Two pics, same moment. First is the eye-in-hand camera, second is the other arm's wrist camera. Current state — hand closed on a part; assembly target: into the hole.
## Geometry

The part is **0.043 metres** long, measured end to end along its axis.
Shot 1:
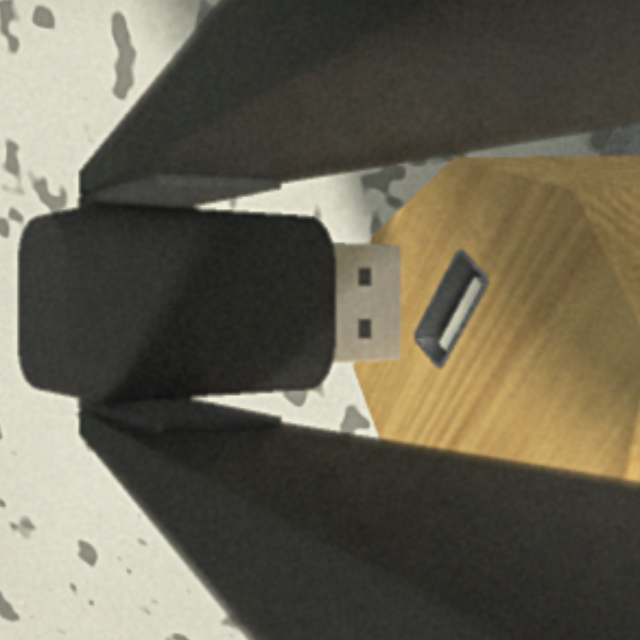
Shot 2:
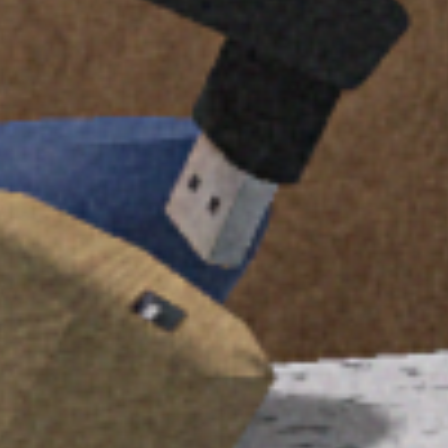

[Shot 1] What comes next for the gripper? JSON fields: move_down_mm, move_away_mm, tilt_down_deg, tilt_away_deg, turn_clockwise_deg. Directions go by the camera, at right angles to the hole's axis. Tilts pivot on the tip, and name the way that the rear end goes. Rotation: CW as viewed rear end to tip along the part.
{"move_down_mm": 1.4, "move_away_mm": 1.5, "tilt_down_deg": 3, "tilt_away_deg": 10, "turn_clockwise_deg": 40}
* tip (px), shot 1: (385, 302)
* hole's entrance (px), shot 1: (449, 310)
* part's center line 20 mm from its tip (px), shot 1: (244, 302)
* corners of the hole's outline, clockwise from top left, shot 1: (460, 252), (486, 280), (439, 365), (416, 337)
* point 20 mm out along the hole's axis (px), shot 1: (301, 323)
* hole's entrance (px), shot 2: (158, 311)
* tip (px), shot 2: (200, 240)
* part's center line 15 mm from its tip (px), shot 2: (253, 127)
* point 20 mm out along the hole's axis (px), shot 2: (247, 165)
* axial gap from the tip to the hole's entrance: 10 mm
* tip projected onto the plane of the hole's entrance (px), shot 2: (155, 314)
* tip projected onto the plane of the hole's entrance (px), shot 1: (457, 296)
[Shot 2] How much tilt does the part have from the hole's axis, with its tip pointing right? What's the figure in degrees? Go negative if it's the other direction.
5.5
